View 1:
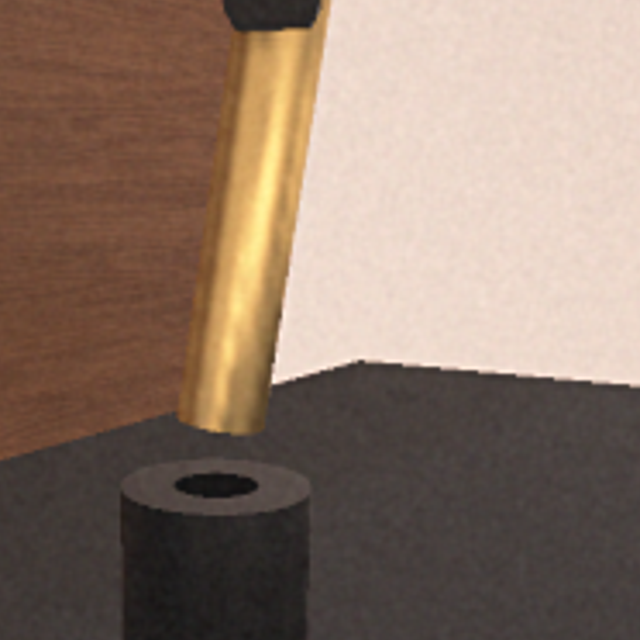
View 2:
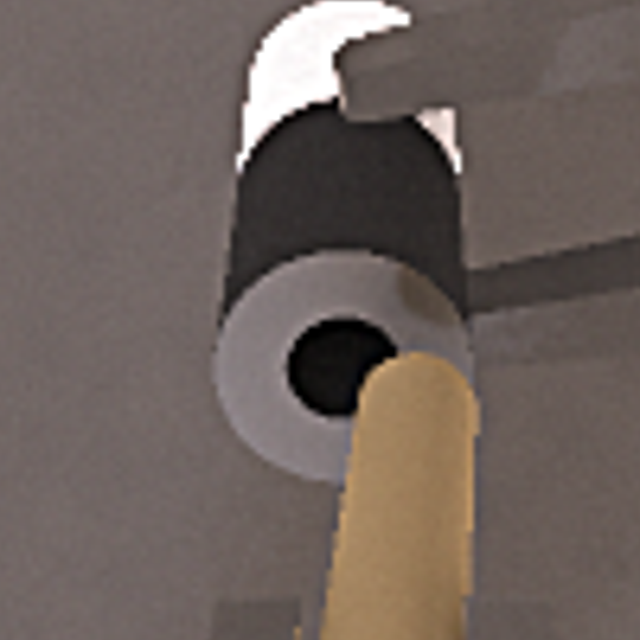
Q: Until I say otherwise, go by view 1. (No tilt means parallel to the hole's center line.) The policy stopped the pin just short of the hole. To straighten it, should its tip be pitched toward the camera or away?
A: Its tip should be pitched away from the camera.
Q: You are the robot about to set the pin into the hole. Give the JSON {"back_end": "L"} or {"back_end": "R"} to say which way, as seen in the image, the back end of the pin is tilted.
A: {"back_end": "R"}
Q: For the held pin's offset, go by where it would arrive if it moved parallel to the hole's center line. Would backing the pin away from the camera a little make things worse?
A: No
